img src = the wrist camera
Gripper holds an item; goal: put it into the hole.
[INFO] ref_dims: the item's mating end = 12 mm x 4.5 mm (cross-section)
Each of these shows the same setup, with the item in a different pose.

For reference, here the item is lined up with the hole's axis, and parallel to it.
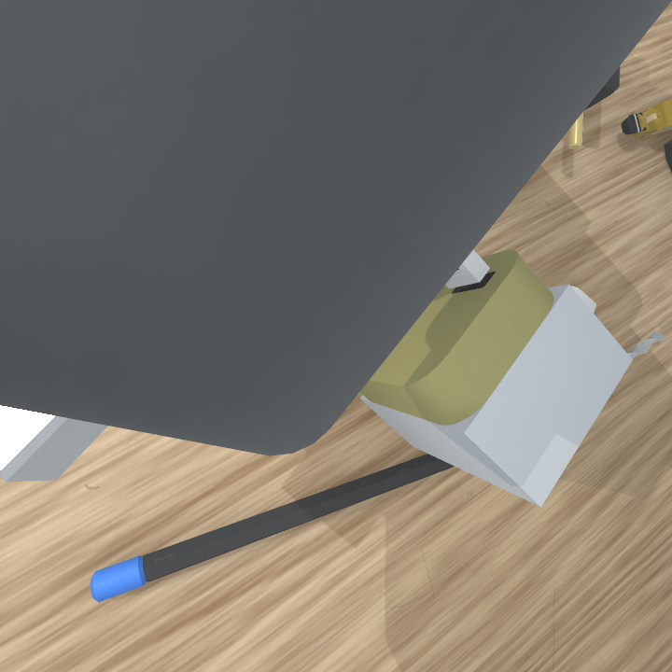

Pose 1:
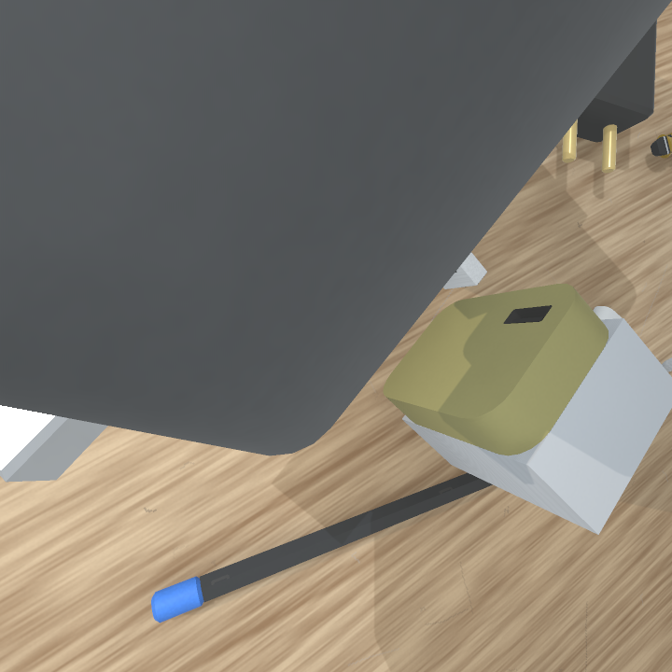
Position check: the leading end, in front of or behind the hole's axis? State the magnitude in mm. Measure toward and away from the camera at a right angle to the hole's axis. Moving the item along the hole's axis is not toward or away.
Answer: 0 mm

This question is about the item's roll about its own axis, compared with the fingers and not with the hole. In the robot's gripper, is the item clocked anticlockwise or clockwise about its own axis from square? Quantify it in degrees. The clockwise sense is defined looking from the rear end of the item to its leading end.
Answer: 0.0°

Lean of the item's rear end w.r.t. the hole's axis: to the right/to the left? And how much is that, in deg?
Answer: Right, 2.2°

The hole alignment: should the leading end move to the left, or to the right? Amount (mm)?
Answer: Right, 5 mm

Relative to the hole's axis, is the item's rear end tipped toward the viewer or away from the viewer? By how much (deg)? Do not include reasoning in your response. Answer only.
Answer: Toward, 3.1°

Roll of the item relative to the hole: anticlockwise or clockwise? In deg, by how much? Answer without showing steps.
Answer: 0.0°

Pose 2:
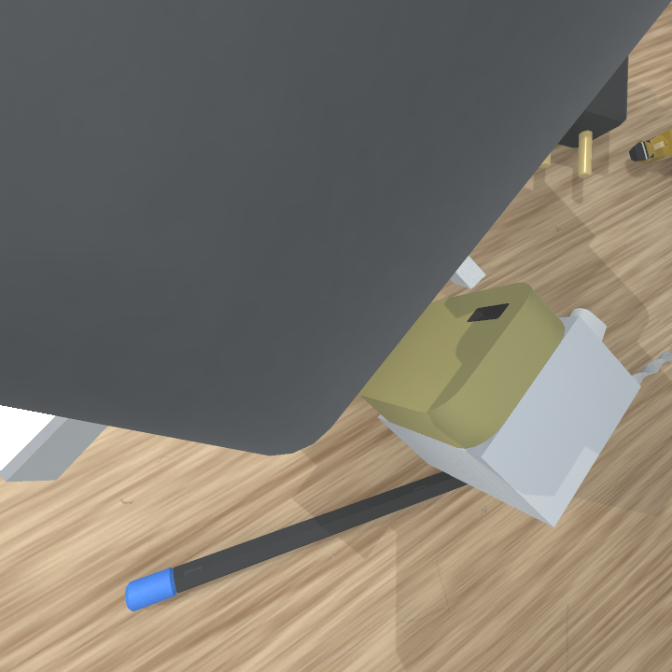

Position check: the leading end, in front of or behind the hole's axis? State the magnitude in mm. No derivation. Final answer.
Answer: In front, 4 mm

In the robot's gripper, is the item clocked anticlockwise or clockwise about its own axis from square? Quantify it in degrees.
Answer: Clockwise, 20.7°

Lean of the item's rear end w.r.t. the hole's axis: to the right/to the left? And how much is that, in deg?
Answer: Right, 0.3°

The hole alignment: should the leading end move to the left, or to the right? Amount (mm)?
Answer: Left, 2 mm

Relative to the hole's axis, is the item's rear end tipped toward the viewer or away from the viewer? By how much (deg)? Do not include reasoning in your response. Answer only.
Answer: Toward, 1.6°

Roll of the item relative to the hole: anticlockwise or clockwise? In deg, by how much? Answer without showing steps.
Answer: Clockwise, 20.7°

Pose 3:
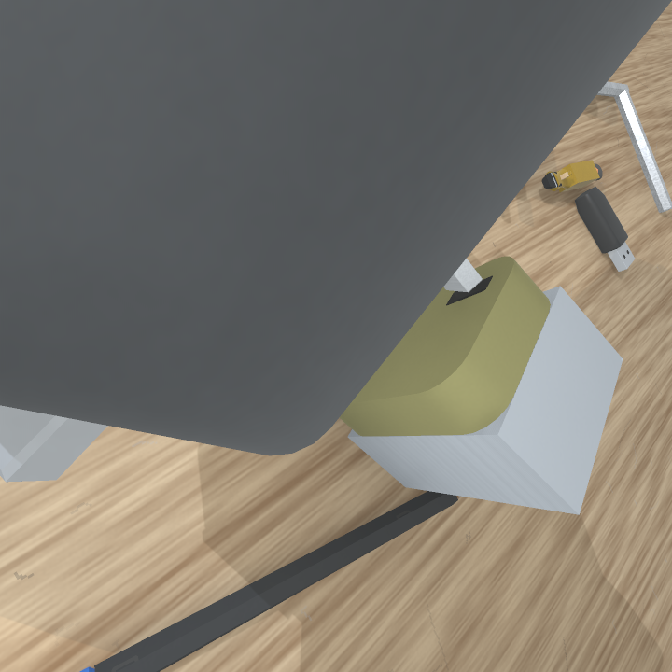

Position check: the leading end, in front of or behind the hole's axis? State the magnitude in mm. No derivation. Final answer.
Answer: 0 mm

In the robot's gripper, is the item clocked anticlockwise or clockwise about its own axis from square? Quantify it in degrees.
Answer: Clockwise, 13.7°

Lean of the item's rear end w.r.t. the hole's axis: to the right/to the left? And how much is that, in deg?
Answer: Right, 4.2°

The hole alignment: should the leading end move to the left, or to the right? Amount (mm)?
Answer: 0 mm

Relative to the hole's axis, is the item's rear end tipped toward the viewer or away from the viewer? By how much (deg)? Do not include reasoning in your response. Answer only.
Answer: Away, 2.0°

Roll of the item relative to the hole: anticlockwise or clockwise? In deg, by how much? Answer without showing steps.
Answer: Clockwise, 28.9°

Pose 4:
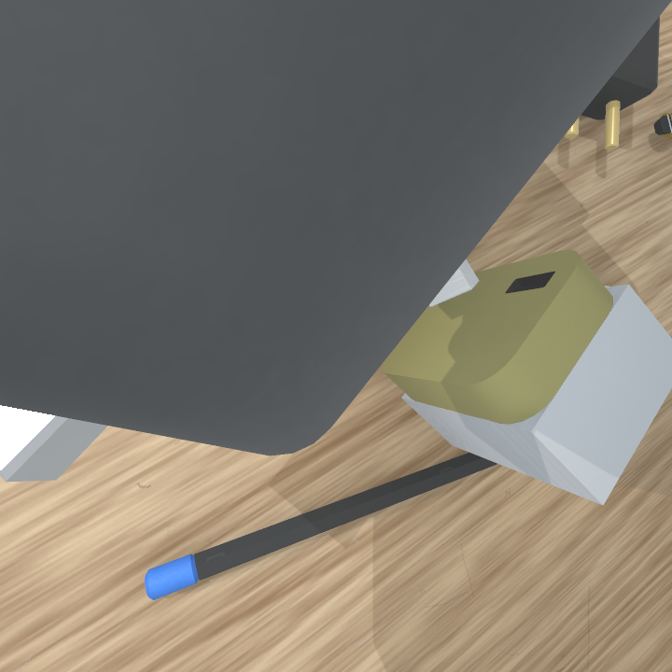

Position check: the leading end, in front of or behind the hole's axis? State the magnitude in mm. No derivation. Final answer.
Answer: In front, 6 mm

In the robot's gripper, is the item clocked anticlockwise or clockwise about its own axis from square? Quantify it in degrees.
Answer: Anticlockwise, 23.3°

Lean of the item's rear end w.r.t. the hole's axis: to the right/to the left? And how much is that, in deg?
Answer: Right, 10.1°

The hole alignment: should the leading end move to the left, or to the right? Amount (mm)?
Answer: Right, 14 mm

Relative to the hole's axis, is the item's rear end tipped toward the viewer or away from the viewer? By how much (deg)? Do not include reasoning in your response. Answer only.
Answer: Away, 10.1°

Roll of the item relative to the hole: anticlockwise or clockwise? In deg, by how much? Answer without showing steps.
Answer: Anticlockwise, 22.9°

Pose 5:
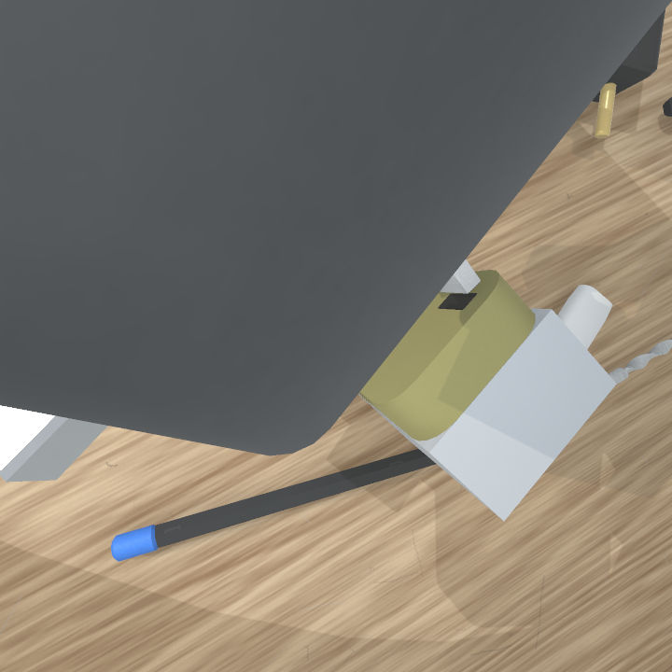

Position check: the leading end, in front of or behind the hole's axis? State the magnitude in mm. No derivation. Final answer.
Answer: Behind, 1 mm

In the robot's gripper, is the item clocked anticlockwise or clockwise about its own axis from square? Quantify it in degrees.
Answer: Clockwise, 8.0°

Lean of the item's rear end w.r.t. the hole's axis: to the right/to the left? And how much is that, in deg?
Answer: Right, 6.1°

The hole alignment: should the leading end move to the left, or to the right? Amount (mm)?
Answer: Left, 3 mm

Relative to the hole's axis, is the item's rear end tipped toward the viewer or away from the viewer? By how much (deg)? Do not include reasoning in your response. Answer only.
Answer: Toward, 1.5°

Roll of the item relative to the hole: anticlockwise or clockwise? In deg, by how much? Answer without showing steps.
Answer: Anticlockwise, 0.5°

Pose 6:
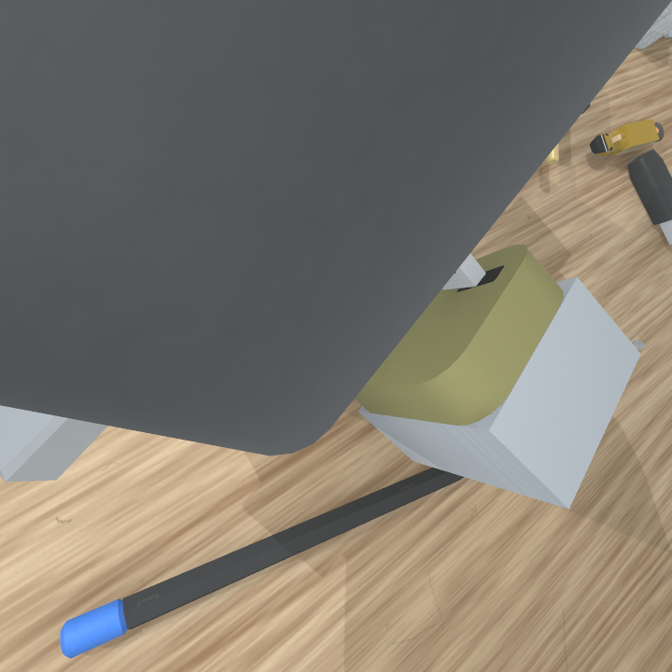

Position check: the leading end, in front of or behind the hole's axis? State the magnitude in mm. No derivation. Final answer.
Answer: Behind, 3 mm

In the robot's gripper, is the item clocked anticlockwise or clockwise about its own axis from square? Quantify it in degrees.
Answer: 0.0°

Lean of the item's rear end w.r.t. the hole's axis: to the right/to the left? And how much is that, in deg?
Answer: Right, 3.1°

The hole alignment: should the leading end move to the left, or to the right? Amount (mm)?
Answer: Right, 3 mm

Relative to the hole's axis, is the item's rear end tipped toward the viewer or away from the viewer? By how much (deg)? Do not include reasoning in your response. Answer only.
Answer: Toward, 3.6°

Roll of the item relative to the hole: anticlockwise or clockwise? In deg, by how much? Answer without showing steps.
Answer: Clockwise, 6.6°

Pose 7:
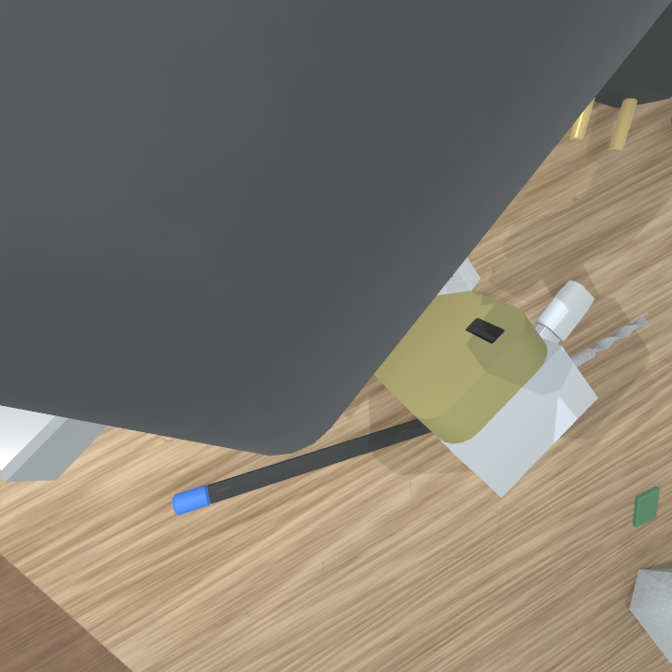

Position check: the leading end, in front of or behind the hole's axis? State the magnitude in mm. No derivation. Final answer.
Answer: In front, 9 mm

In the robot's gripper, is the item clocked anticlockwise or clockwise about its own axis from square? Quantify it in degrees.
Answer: Anticlockwise, 7.2°

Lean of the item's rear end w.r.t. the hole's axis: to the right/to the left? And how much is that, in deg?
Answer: Right, 3.8°

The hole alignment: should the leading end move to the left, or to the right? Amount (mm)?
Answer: Left, 1 mm

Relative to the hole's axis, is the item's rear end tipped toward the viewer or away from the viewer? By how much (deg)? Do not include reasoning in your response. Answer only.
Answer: Away, 7.8°

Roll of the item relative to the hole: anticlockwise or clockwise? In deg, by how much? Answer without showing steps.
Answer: Anticlockwise, 21.0°
